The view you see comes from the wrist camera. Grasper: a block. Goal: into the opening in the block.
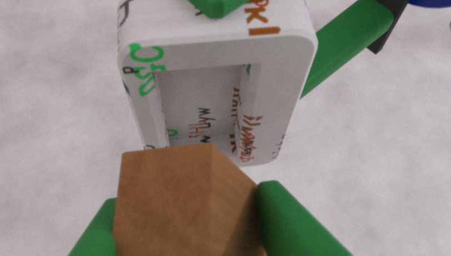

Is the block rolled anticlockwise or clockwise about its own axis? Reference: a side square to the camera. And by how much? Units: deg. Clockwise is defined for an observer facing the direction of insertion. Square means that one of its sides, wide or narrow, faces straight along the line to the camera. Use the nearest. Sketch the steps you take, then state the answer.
Across its leading end, its midline runs from (176, 181) to (247, 175)
Square to the camera, that would run from (172, 177) to (248, 179)
So it's rolled about 22° anticlockwise
Answer: Anticlockwise, 22 degrees
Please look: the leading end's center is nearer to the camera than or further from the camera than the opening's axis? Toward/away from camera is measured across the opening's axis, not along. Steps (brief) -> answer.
Leading end at (211, 178), opening at (204, 127)
Gap along the axis ≈ 18.7 mm
Pushed straight in, it lands at (203, 114)
Its miss has a component of 12.3 px nearer to the camera
Scale that way ≈ 1.74 px/mm
Offset = 12.3 / 1.74 = 7.1 mm
Answer: Nearer
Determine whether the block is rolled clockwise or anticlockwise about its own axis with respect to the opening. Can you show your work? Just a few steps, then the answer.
Across its leading end, its midline runs from (176, 181) to (247, 175)
Matched to the opening, that would run from (172, 177) to (248, 179)
So it's rolled about 22° anticlockwise
Answer: Anticlockwise
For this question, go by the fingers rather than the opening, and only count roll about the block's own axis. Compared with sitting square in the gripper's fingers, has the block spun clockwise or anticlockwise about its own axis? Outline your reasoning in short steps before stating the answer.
Across its leading end, its midline runs from (176, 181) to (247, 175)
Square in the fingers, that would run from (172, 177) to (248, 179)
So it's rolled about 23° anticlockwise
Answer: Anticlockwise
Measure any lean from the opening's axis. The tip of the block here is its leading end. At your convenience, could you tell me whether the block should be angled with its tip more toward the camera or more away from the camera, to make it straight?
Away
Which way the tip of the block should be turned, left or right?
It should be turned to the left.
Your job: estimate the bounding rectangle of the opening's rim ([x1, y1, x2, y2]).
[152, 68, 252, 167]
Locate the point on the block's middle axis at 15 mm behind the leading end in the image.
(209, 239)
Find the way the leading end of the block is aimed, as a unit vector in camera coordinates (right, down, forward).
[0.02, -0.92, 0.40]
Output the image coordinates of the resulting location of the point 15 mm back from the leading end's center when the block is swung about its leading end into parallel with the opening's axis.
(217, 237)
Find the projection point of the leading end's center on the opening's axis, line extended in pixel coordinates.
(210, 188)
